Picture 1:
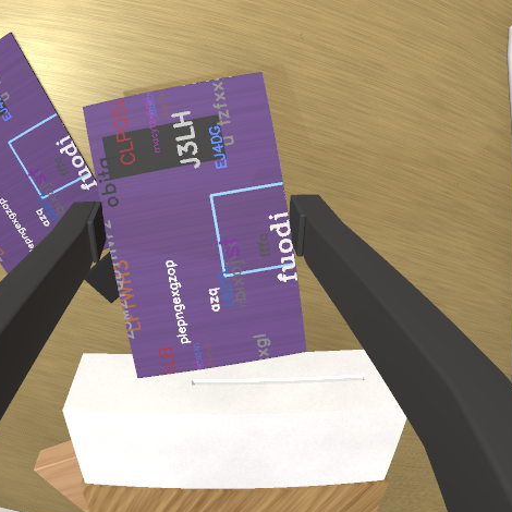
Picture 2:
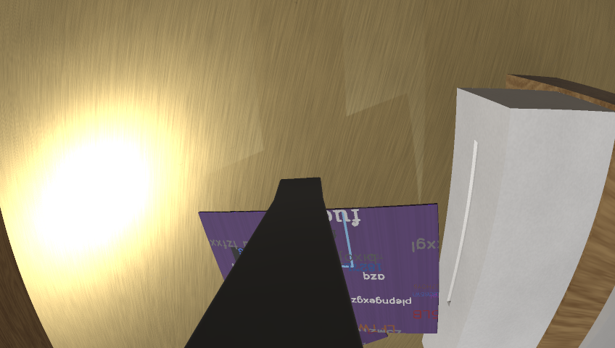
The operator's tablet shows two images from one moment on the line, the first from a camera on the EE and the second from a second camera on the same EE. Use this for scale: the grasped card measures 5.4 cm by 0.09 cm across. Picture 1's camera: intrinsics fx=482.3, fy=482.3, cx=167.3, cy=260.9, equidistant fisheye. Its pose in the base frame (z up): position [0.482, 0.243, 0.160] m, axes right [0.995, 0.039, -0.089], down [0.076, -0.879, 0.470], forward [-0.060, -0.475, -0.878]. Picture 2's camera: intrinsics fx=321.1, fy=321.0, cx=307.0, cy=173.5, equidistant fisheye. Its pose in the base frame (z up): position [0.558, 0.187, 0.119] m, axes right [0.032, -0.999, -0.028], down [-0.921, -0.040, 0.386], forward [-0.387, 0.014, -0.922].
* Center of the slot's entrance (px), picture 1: (280, 380)
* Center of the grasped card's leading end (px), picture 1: (221, 366)
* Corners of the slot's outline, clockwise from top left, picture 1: (196, 380), (361, 375), (362, 378), (196, 383)
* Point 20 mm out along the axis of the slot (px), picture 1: (285, 329)
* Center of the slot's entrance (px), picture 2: (463, 235)
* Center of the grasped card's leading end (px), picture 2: (439, 278)
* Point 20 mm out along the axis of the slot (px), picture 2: (397, 242)
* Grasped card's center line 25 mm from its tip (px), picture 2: (364, 278)
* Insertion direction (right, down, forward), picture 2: [1.00, -0.06, -0.06]
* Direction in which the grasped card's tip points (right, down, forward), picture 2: [0.92, -0.07, -0.39]
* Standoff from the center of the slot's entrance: 4 mm
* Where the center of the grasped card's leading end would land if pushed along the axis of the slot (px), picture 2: (449, 276)
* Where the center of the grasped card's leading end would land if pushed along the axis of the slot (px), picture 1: (221, 374)
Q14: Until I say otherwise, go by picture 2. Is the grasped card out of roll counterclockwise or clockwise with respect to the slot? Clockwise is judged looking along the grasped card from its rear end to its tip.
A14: Counterclockwise
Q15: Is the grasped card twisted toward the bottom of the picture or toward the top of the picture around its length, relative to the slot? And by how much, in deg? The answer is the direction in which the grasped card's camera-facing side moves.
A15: 3° up
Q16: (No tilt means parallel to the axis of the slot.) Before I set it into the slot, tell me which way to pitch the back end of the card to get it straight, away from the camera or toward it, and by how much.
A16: Toward the camera by 19°
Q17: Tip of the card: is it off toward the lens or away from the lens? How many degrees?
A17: Toward the lens, 19°
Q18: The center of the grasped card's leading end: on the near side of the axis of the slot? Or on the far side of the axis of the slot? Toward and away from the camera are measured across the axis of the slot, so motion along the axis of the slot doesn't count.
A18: Far side
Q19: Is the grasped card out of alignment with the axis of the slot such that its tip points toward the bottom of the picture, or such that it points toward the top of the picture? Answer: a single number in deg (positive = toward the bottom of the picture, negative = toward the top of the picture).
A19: 5
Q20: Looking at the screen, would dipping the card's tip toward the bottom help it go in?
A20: No
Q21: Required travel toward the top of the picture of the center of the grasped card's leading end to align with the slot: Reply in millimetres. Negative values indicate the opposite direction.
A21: 12
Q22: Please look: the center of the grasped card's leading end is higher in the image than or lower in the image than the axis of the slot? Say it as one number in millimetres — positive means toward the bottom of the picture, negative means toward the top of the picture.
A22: 12
